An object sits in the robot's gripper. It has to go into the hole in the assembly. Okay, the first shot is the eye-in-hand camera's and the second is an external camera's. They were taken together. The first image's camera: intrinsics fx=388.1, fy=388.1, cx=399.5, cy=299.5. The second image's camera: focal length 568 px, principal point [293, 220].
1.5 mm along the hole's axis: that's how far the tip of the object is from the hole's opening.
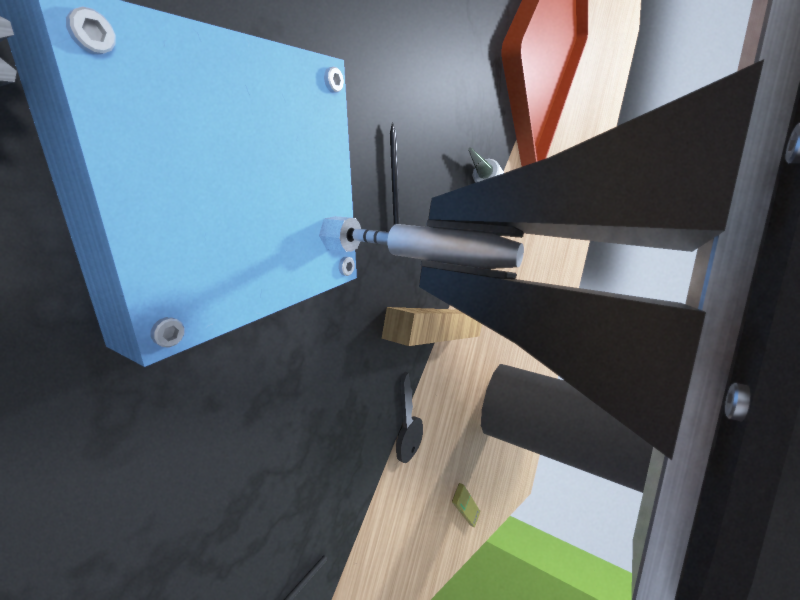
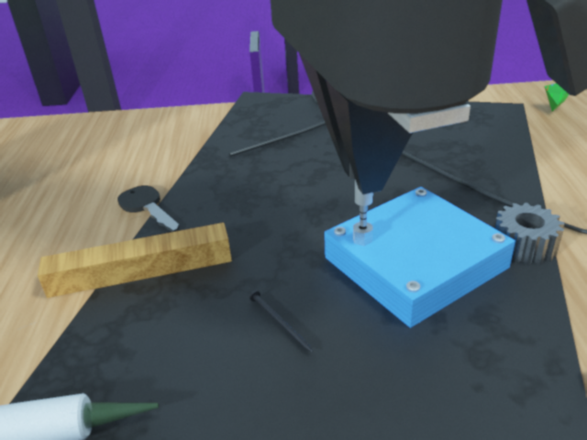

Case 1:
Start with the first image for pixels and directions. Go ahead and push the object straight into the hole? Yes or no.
Yes. It's lined up and straight, so slide it straight in.
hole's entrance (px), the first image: [351, 234]
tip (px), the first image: [355, 234]
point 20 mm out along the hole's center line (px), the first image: [410, 242]
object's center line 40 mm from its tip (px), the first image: [490, 251]
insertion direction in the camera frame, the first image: [-0.84, -0.18, 0.51]
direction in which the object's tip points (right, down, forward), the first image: [-0.84, -0.19, 0.51]
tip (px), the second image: [363, 225]
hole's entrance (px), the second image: [362, 227]
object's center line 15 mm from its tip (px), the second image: [363, 199]
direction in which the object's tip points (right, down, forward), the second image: [0.06, 0.82, 0.57]
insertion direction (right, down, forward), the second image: [0.06, 0.81, 0.58]
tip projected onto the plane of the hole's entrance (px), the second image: [363, 227]
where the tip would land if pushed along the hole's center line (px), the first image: [351, 233]
